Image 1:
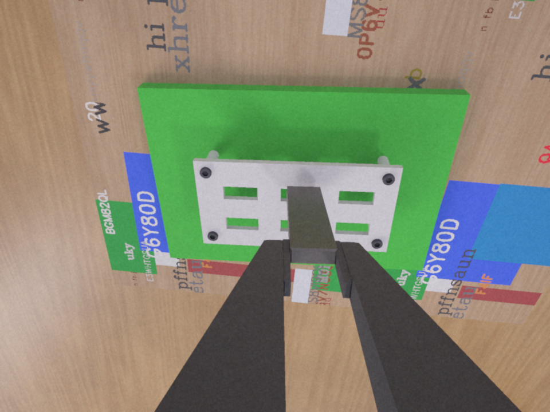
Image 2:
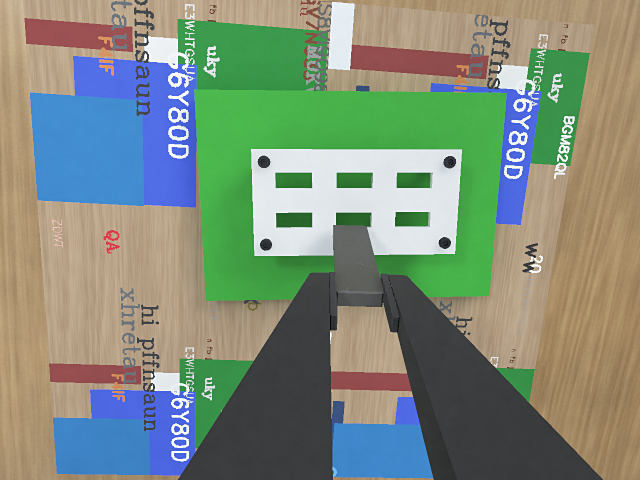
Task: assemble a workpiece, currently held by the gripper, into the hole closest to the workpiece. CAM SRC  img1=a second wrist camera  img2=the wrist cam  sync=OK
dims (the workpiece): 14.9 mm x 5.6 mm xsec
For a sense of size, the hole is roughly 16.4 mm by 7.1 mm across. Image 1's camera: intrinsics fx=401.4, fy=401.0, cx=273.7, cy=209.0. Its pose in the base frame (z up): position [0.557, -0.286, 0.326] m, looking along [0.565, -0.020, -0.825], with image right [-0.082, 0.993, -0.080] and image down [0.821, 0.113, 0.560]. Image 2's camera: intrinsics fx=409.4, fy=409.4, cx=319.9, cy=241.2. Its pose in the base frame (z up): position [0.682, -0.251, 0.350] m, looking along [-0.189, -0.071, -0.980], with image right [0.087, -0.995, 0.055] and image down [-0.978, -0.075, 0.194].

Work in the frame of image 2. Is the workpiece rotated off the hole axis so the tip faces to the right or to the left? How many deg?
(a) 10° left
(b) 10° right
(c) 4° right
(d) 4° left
c
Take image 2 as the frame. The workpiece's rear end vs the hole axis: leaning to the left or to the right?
left
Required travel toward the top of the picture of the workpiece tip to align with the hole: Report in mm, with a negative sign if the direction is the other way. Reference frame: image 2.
4.3
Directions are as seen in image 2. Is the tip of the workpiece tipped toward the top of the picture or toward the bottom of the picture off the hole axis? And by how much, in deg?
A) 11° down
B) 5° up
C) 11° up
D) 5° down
C
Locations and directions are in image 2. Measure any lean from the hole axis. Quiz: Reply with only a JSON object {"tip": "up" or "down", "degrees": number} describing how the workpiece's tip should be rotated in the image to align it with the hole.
{"tip": "down", "degrees": 11}
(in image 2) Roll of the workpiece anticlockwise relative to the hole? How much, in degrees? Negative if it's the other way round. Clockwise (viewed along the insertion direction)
-1
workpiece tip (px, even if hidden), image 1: x=303, y=191
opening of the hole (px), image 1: x=297, y=195
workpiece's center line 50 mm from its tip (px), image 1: x=311, y=242
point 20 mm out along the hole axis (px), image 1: x=296, y=220
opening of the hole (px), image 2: x=353, y=220
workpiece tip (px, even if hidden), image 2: x=349, y=230
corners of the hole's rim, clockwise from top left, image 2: x=336, y=212, x=371, y=212, x=371, y=227, x=335, y=227
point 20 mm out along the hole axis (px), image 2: x=360, y=227
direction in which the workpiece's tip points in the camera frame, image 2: [0.01, -0.39, 0.92]
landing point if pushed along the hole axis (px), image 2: x=348, y=229
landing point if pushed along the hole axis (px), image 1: x=303, y=188
